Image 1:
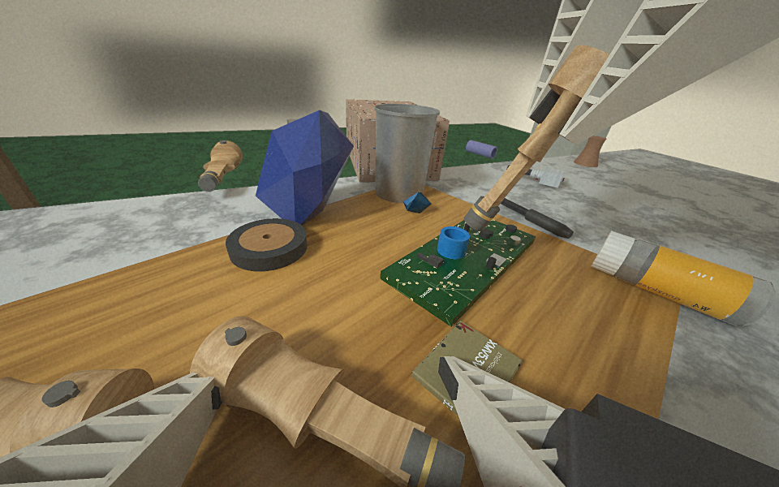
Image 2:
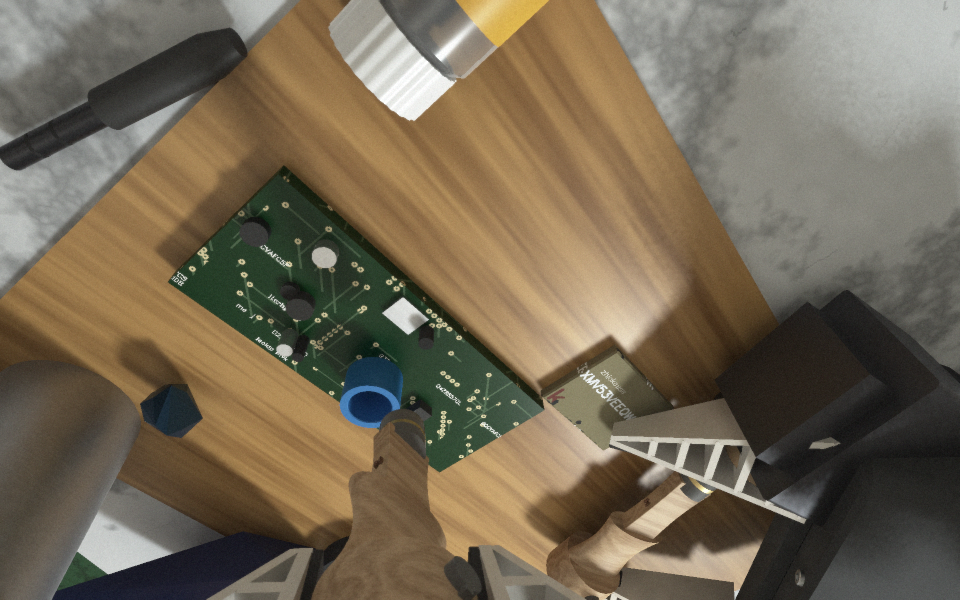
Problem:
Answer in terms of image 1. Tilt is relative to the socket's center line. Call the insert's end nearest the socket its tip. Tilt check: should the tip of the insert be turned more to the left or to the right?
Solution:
right

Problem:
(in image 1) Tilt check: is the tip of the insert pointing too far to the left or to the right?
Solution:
left

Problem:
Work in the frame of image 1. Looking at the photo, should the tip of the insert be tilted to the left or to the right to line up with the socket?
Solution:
To the right.

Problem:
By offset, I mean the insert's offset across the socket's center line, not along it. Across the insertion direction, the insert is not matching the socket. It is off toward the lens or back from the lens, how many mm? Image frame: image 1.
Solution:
Toward the lens, 8 mm.

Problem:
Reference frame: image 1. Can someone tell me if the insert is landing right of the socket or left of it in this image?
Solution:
It's landing right of it.

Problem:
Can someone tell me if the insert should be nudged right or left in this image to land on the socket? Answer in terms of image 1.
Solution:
It should be nudged left.
